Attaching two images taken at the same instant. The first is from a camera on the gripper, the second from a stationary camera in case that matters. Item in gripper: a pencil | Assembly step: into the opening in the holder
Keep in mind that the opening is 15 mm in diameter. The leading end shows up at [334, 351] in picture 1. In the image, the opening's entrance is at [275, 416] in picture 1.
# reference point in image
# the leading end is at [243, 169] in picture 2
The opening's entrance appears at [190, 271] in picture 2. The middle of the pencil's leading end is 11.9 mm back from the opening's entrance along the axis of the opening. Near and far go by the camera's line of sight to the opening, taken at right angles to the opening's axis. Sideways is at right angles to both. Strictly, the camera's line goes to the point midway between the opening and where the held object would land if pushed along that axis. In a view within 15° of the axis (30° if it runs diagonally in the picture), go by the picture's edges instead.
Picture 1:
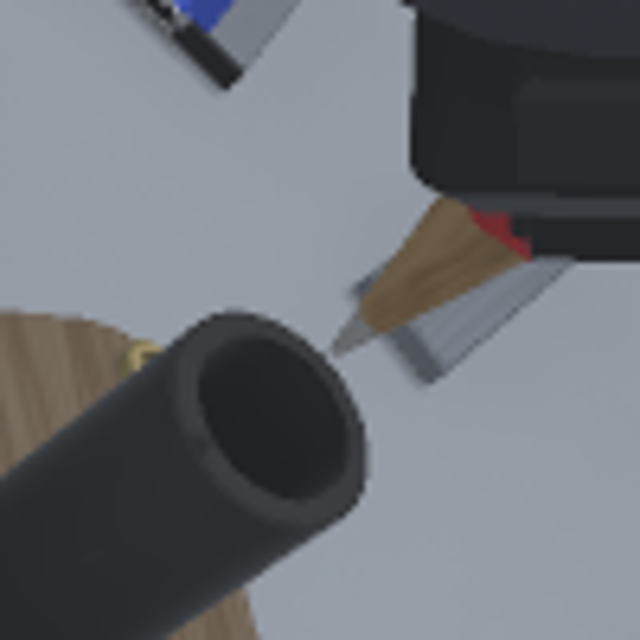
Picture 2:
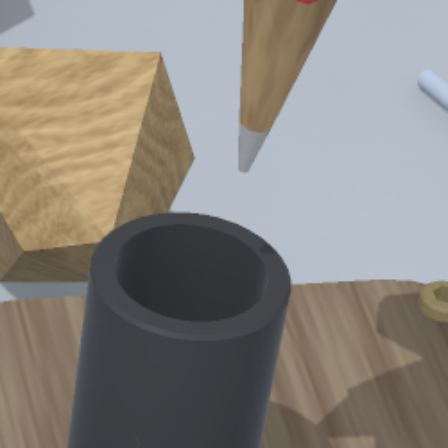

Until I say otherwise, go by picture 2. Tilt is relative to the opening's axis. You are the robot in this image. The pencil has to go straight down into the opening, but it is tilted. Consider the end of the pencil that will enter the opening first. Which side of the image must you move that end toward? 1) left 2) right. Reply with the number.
2
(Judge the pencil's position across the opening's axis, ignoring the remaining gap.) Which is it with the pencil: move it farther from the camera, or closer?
Move it closer to the camera, 1.7 mm.
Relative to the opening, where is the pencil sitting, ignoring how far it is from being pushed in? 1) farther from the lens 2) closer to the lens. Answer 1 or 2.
1
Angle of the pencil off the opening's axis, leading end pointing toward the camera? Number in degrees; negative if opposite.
-0.1
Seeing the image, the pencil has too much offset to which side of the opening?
The right
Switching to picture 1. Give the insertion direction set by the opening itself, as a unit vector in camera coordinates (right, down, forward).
[-0.71, 0.47, 0.53]
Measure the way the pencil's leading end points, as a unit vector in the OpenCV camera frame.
[-0.65, 0.50, 0.57]
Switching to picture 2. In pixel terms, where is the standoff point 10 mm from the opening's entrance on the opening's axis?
[204, 190]
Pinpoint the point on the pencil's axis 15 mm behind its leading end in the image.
[278, 38]
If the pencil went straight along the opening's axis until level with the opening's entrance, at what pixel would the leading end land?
[226, 266]
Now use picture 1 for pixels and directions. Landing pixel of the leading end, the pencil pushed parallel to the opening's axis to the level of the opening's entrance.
[241, 420]
